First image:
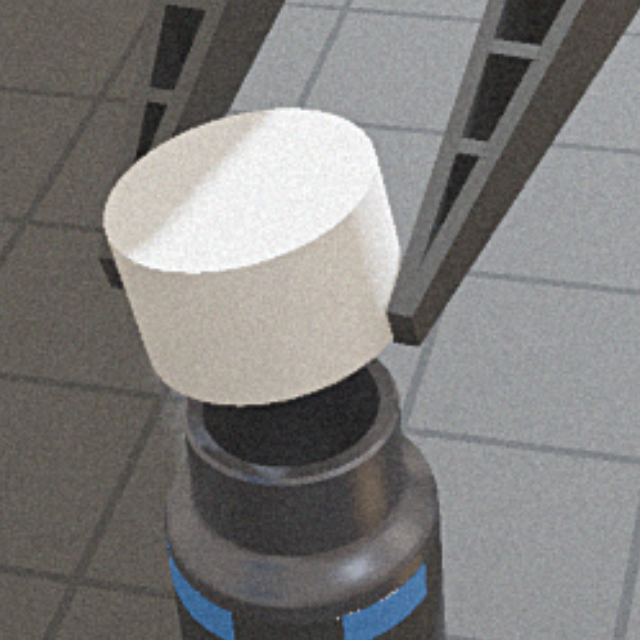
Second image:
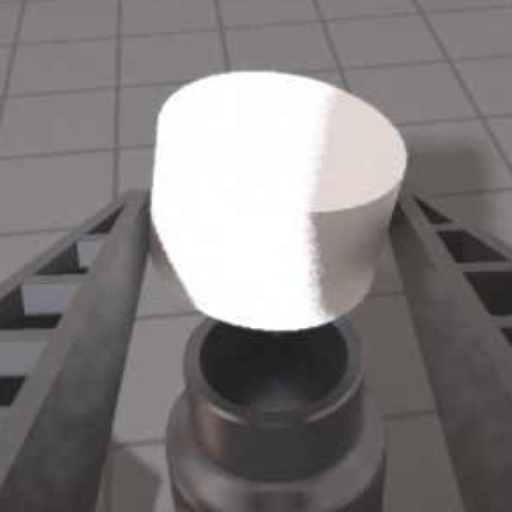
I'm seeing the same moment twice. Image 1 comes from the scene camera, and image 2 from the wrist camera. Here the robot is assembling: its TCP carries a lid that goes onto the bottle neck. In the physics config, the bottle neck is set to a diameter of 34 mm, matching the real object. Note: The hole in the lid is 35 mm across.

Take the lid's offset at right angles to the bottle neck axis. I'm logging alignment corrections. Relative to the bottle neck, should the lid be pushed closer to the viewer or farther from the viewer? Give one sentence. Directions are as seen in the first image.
It should be pushed farther from the viewer.
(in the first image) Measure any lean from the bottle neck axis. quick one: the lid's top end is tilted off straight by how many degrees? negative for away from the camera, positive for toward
-4.4°
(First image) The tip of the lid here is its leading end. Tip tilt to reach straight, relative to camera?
4.4° away from the camera.
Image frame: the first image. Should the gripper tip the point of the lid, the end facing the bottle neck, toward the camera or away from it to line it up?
Away from it
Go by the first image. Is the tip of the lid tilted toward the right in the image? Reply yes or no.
yes
